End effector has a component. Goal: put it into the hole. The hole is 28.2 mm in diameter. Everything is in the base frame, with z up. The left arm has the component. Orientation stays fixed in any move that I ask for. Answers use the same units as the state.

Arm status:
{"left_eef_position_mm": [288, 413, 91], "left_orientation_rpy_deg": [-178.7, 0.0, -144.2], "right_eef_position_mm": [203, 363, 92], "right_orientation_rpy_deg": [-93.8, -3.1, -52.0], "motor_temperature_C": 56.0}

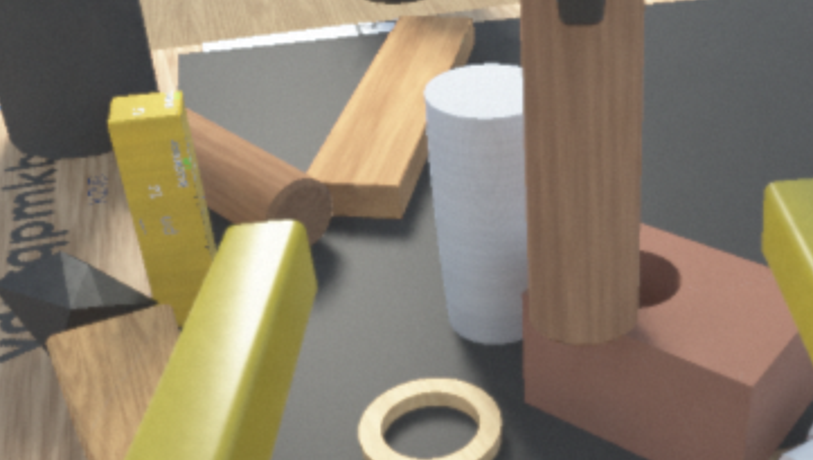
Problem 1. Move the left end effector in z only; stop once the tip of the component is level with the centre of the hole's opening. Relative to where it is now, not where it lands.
[0, 0, -2]
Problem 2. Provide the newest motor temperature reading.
56.0 C
